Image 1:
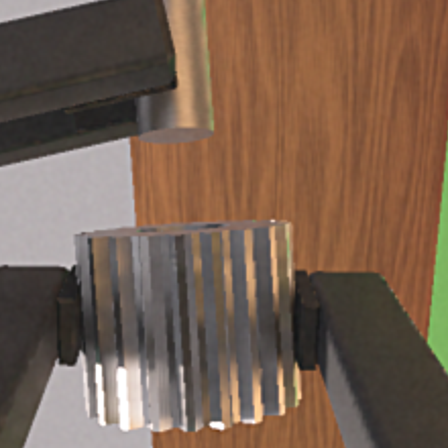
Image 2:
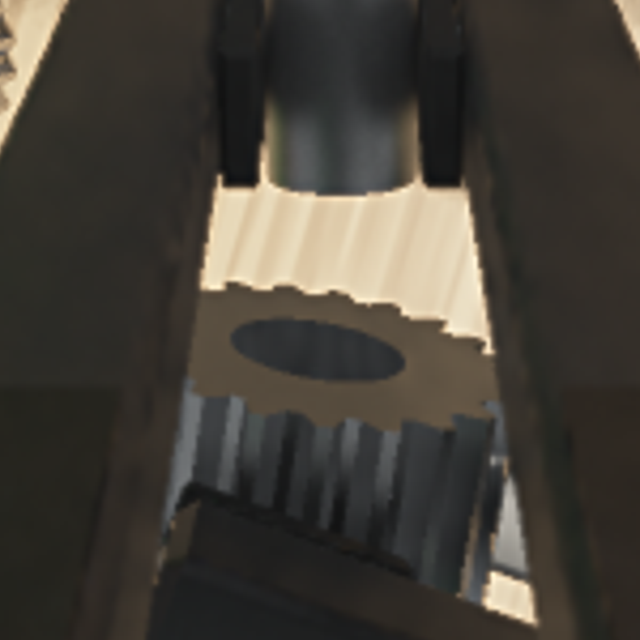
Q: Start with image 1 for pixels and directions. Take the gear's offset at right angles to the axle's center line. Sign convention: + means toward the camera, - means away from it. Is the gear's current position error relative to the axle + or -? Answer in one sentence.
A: The error is -.

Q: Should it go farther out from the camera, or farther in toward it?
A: Farther in toward the camera, 1.7 mm.

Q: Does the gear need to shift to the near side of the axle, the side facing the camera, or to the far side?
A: near

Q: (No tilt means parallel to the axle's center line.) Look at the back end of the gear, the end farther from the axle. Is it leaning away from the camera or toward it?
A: Away
